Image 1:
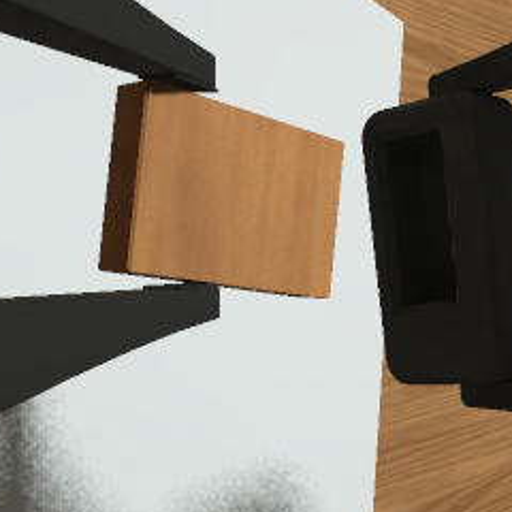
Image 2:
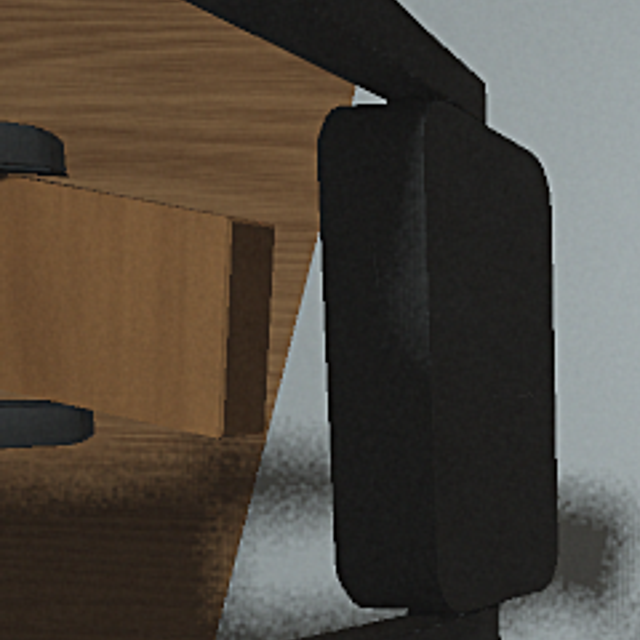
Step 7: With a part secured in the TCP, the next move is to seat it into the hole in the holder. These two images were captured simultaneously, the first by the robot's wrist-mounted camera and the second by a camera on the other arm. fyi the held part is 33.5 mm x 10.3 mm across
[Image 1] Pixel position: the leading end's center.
(322, 221)
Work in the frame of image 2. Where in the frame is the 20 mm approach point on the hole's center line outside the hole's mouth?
(287, 333)
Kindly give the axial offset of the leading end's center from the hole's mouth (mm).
28.1 mm
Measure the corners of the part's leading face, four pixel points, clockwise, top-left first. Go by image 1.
(315, 148), (344, 145), (329, 296), (301, 295)
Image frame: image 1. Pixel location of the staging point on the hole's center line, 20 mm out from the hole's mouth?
(356, 221)
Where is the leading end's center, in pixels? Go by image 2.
(249, 331)
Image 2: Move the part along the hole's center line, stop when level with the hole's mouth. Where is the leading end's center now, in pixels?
(413, 330)
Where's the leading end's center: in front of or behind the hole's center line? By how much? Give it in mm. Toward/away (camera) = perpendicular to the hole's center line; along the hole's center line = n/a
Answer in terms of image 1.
behind, 2.0 mm
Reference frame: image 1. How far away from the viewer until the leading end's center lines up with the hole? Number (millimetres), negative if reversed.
-2.0
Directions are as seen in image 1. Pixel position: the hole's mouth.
(415, 220)
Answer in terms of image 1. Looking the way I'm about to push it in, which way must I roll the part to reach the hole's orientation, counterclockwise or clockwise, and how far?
Counterclockwise, 6°.
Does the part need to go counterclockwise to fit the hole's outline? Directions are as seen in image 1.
Yes
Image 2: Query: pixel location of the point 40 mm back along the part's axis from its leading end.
(32, 286)
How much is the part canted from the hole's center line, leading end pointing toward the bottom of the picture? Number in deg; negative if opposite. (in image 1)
11
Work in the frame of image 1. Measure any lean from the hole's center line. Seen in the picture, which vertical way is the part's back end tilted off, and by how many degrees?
Up, 11°
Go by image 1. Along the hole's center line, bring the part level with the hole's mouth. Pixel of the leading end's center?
(408, 219)
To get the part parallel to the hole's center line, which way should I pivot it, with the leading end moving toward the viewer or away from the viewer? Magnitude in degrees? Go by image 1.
away, 2 degrees
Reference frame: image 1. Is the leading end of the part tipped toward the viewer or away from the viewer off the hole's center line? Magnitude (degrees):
toward, 2 degrees
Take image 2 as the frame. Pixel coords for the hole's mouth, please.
(406, 332)
